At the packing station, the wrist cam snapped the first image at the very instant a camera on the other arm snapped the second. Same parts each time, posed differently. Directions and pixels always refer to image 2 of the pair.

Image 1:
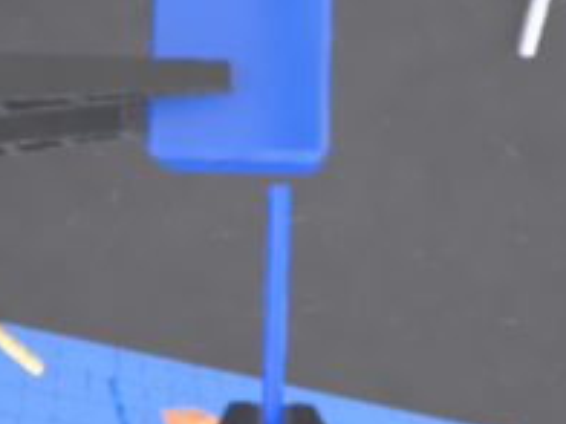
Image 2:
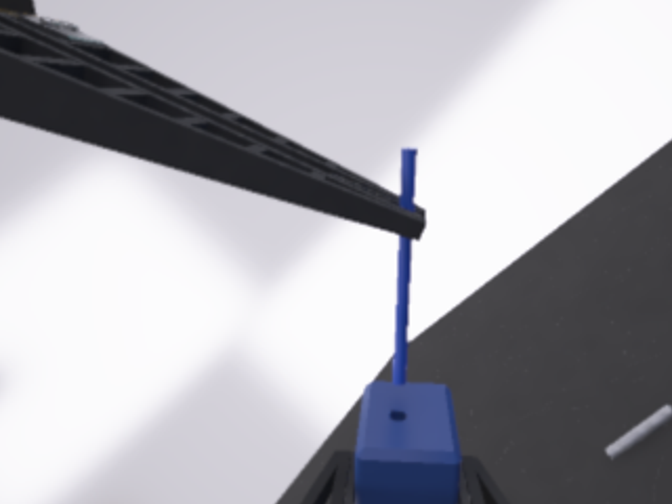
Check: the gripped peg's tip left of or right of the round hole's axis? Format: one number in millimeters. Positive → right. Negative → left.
0

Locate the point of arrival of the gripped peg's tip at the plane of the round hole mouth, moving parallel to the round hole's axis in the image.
[398, 394]

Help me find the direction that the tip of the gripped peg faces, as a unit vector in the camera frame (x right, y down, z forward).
[-0.02, 0.94, 0.35]

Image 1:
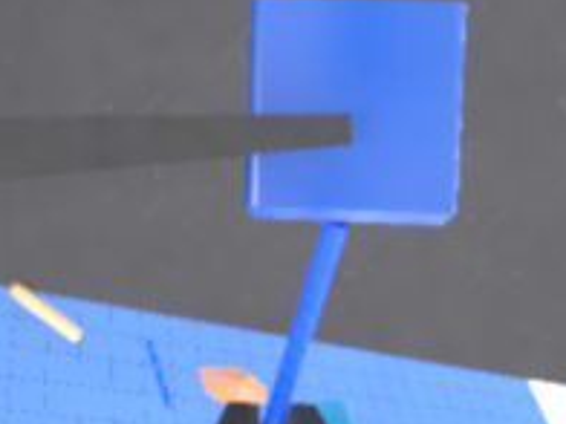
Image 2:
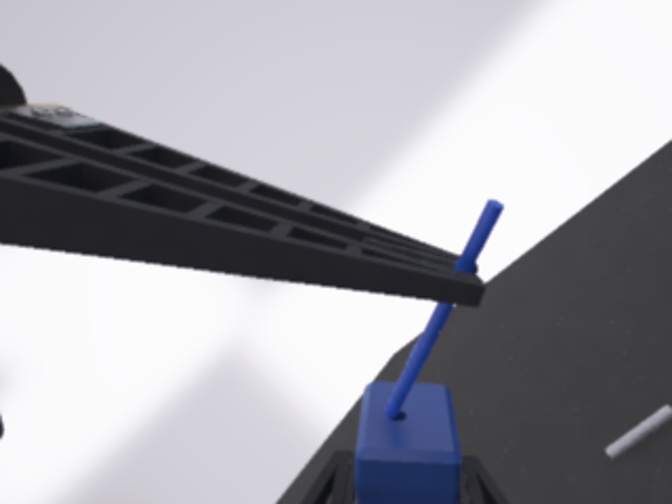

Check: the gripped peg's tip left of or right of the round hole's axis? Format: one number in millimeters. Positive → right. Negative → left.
-2

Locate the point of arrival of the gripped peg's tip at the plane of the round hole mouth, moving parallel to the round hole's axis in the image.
[390, 414]

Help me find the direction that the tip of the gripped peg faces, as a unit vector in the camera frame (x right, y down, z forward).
[-0.32, 0.78, 0.54]

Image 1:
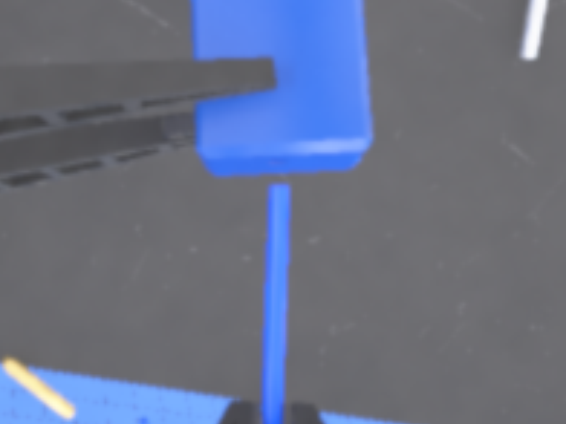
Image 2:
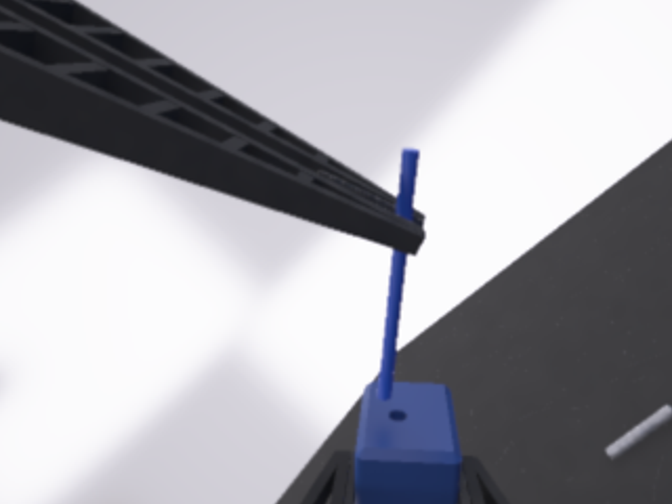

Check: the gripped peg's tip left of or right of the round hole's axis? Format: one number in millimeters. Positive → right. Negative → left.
-4

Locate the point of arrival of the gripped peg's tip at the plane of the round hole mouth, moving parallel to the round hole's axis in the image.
[383, 414]

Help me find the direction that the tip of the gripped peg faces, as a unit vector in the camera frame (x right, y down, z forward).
[-0.08, 0.90, 0.43]

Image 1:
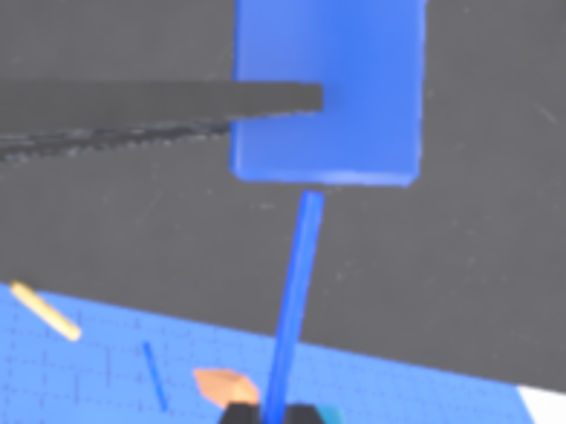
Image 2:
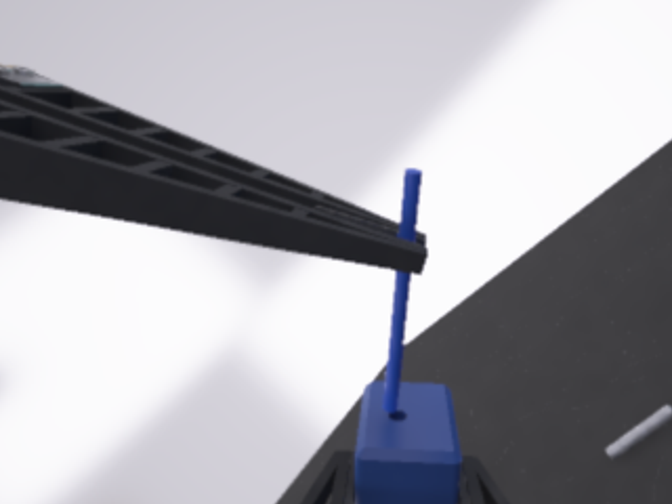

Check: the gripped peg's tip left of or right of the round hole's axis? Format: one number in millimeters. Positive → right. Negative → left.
-2

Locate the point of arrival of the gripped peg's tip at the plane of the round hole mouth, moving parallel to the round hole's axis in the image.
[389, 414]

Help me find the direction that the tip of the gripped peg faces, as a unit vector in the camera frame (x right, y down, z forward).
[-0.06, 0.87, 0.48]

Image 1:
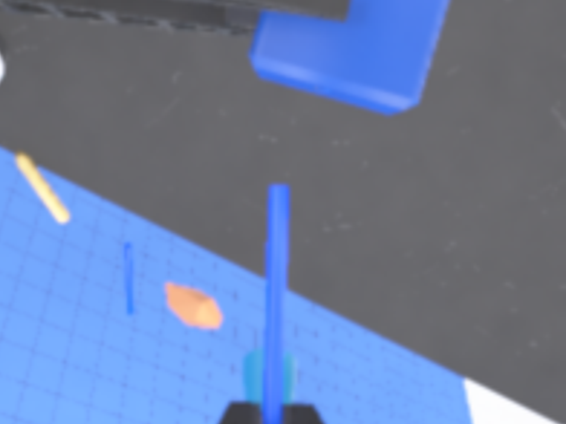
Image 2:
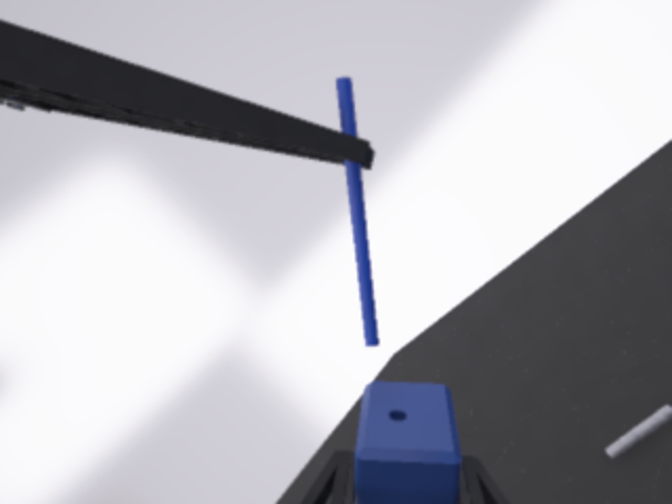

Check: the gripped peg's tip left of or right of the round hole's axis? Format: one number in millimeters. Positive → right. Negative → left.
-8

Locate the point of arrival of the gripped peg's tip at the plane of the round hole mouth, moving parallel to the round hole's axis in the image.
[370, 420]

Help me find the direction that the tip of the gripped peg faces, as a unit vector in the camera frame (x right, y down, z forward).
[0.10, 0.99, 0.10]

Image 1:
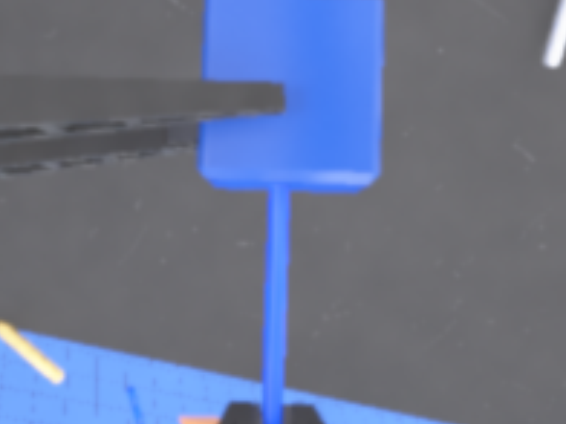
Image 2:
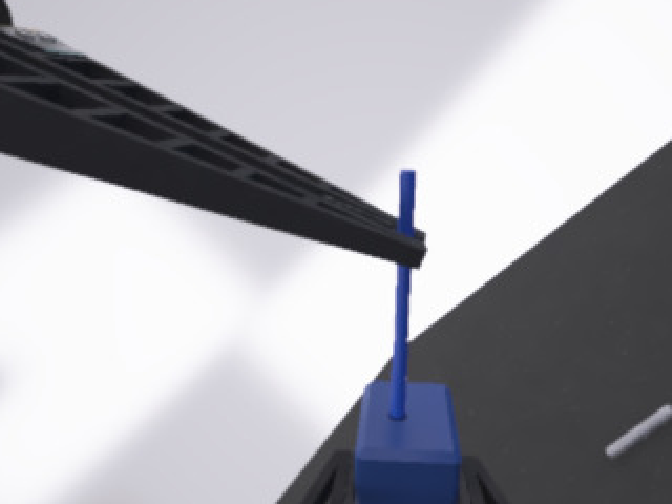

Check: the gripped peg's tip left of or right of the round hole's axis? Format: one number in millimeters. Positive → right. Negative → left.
0

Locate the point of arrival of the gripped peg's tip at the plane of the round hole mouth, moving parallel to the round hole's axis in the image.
[397, 415]

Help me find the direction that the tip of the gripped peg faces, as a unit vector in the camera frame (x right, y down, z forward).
[-0.02, 0.94, 0.35]
